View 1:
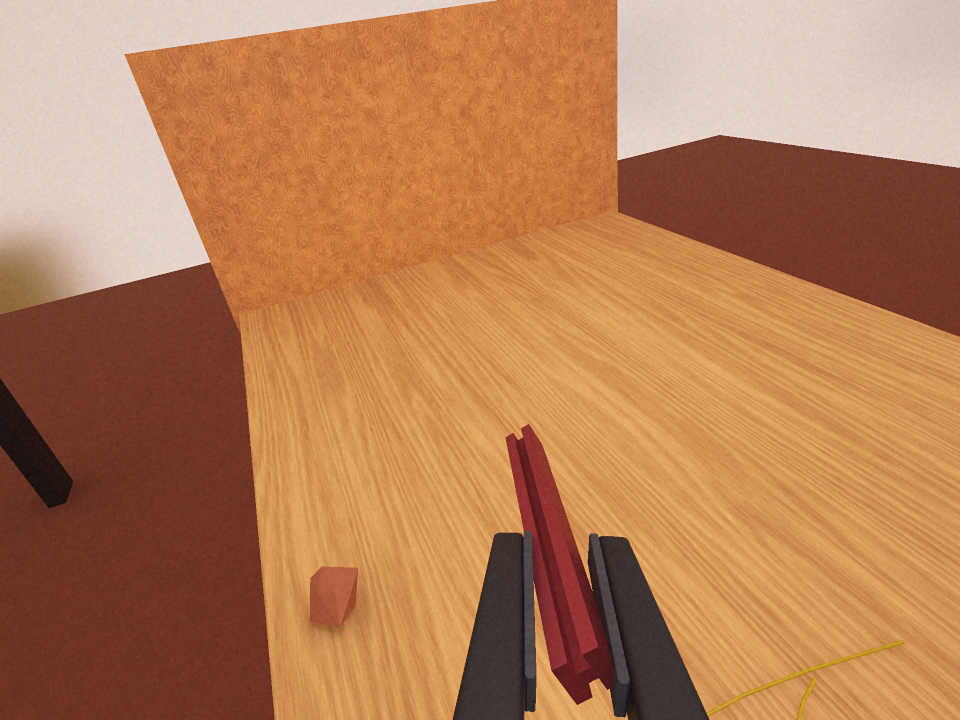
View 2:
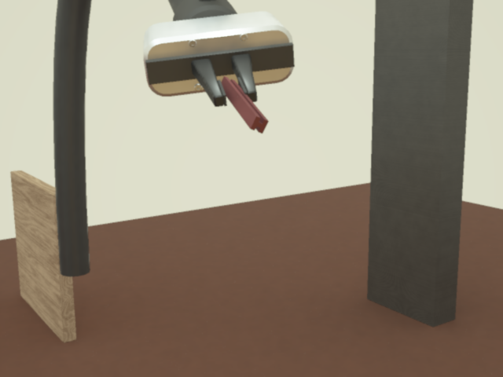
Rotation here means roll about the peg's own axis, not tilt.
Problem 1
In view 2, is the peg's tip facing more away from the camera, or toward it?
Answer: Toward

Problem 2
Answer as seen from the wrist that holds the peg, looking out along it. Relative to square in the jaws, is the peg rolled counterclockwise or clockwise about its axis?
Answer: Counterclockwise

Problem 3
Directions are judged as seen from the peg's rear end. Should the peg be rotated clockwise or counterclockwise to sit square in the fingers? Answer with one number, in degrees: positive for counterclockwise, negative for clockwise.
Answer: -31.4

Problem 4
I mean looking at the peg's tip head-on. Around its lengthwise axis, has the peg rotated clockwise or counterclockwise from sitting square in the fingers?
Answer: Clockwise

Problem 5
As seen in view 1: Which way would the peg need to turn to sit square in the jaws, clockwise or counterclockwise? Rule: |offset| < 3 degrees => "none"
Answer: Clockwise
